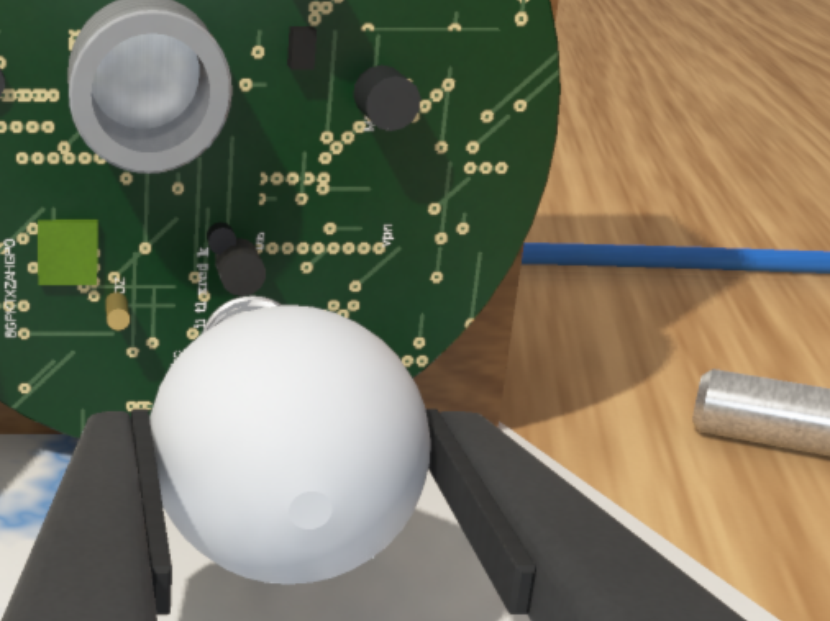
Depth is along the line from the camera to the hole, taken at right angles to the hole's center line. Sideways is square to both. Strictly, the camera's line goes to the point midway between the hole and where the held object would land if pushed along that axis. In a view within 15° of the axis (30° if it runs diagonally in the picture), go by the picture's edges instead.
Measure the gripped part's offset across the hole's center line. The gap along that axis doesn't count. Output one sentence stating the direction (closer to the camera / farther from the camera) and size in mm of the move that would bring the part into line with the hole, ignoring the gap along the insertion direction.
Move it 36.5 mm closer to the camera.
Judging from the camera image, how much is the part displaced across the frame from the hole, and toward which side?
1.5 mm toward the right
